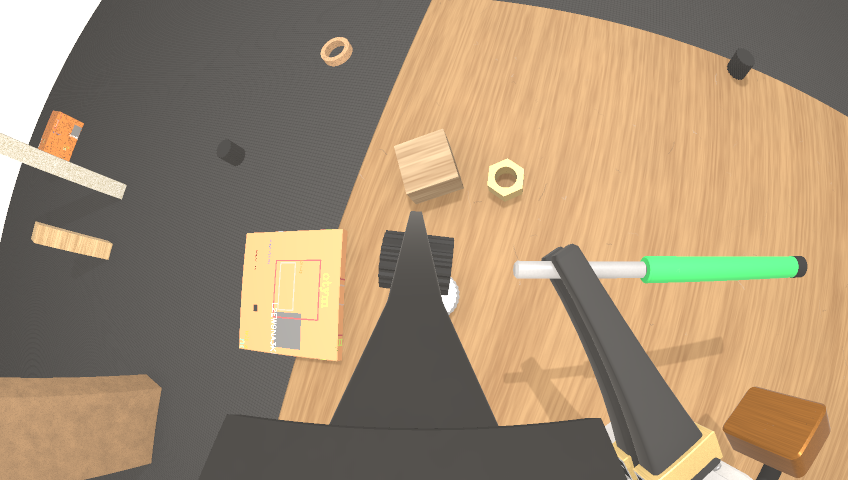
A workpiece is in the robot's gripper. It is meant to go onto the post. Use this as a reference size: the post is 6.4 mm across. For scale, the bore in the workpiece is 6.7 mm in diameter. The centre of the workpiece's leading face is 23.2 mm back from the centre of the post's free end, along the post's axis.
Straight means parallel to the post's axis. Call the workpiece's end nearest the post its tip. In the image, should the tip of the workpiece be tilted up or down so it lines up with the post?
up

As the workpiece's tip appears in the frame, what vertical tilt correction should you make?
Tip tilted up
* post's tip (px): (514, 269)
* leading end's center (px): (450, 266)
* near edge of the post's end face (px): (515, 269)
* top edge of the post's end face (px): (514, 263)
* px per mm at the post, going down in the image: 2.8
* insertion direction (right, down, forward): [1.00, 0.02, -0.03]
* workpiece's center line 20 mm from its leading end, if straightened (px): (393, 265)
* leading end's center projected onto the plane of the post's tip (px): (516, 267)
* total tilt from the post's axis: 5.5°
